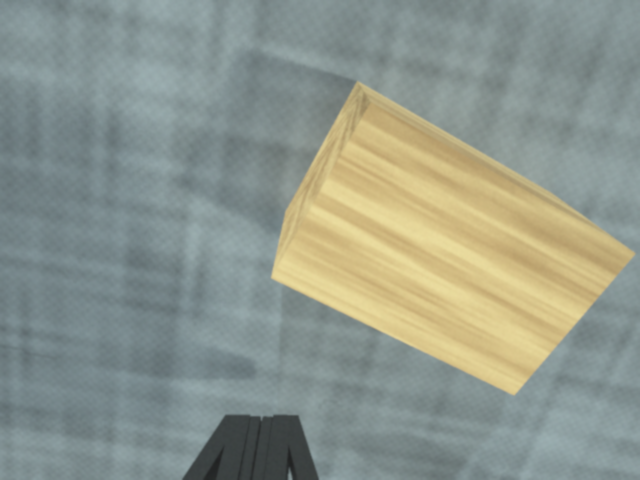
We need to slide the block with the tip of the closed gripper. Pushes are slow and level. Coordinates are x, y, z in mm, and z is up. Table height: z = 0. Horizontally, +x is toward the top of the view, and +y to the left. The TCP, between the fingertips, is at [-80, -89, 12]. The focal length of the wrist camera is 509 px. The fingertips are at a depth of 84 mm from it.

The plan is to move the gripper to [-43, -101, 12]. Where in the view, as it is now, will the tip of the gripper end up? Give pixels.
[340, 212]

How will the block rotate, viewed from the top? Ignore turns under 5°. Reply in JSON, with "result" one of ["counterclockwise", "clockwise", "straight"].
{"result": "clockwise"}
